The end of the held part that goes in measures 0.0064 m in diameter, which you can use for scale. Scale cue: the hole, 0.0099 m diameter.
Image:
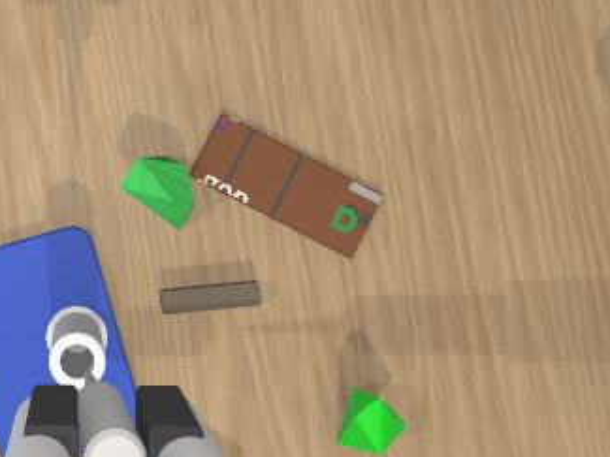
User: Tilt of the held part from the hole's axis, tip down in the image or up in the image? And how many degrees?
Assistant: 1° down

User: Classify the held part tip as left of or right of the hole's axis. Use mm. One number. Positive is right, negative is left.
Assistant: +2.7

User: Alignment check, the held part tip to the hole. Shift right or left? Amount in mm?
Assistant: 2.7 mm left

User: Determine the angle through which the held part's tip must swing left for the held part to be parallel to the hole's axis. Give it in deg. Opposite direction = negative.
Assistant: -3

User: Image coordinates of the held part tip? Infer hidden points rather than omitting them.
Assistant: [87, 371]

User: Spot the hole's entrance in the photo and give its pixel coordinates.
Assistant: [77, 361]

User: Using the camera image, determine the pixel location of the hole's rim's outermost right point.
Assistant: [94, 361]

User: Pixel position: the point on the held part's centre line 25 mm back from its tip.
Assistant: [94, 393]

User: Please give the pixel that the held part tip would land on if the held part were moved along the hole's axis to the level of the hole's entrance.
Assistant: [86, 358]

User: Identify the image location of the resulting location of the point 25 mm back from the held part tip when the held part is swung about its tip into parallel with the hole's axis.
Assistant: [89, 394]

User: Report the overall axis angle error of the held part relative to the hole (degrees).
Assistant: 3
